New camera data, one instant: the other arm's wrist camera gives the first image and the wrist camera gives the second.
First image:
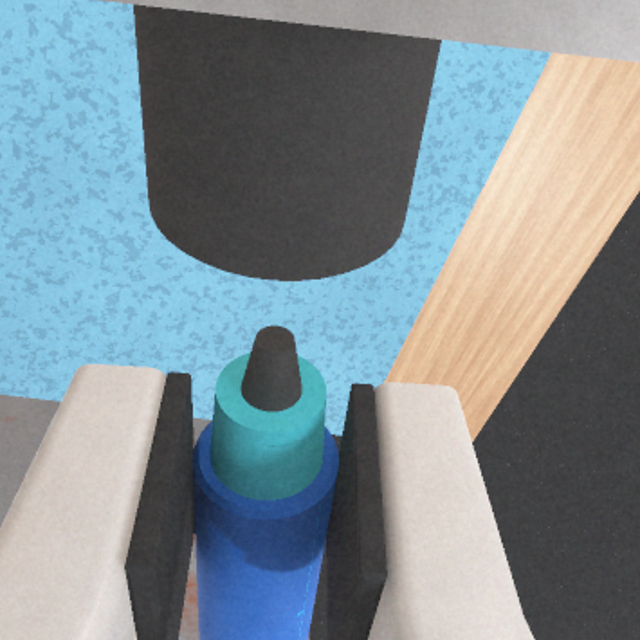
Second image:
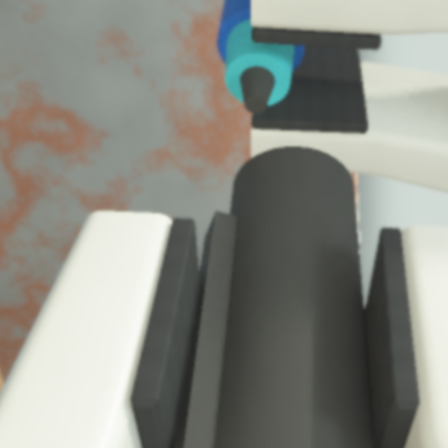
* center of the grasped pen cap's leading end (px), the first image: x=279, y=204
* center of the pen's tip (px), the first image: x=275, y=338
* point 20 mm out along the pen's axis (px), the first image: x=290, y=119
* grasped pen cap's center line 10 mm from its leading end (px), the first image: x=289, y=45
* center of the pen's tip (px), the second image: x=255, y=105
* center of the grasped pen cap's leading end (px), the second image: x=294, y=190
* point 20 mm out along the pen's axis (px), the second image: x=245, y=202
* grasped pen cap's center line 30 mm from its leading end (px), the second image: x=290, y=409
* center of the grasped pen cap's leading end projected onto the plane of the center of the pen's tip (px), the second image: x=295, y=108
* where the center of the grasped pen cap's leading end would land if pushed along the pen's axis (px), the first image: x=267, y=391
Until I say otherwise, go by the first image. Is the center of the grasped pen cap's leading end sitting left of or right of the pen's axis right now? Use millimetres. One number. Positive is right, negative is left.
-0.3
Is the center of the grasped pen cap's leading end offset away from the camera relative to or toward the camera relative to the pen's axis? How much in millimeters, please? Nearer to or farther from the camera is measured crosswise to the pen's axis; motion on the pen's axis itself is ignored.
toward, 6.0 mm
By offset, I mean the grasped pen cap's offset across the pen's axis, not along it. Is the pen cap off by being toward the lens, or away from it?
Toward the lens, 6.0 mm.
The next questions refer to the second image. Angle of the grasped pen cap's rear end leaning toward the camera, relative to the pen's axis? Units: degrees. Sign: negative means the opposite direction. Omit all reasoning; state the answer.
0
